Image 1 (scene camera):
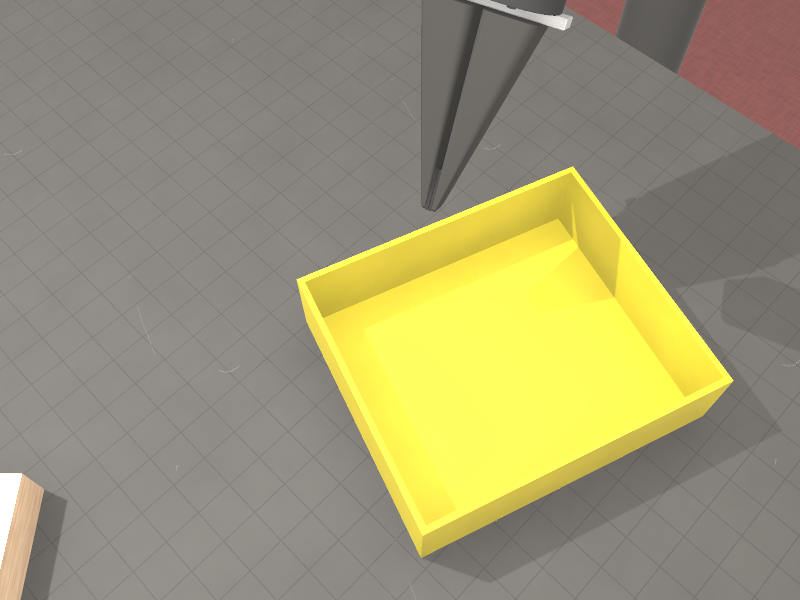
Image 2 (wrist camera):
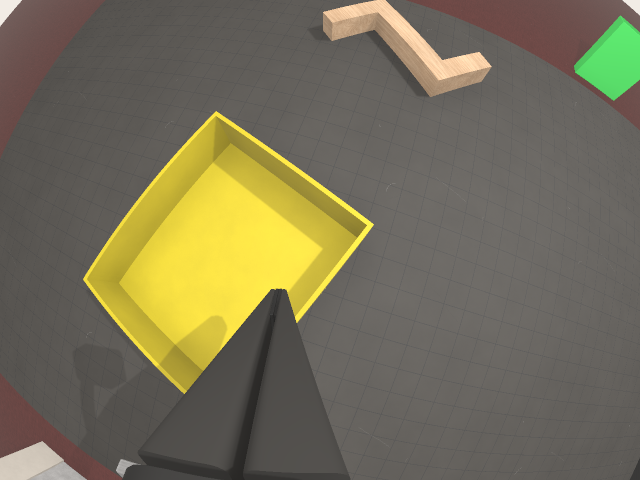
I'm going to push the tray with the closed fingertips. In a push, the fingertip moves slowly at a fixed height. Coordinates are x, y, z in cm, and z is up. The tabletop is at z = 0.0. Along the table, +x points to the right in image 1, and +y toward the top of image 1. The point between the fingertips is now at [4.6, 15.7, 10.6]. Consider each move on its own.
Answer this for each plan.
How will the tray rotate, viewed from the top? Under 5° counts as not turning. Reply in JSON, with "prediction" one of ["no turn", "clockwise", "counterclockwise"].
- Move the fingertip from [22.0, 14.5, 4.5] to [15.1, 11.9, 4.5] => {"prediction": "no turn"}
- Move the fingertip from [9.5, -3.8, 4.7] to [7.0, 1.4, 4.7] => {"prediction": "clockwise"}
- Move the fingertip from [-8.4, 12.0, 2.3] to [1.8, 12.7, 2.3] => {"prediction": "clockwise"}
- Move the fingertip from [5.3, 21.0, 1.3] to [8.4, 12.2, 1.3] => {"prediction": "no turn"}
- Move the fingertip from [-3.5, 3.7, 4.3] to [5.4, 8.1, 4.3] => {"prediction": "no turn"}
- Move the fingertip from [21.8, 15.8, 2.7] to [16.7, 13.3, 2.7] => {"prediction": "no turn"}
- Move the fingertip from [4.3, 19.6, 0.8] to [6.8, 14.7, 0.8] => {"prediction": "no turn"}
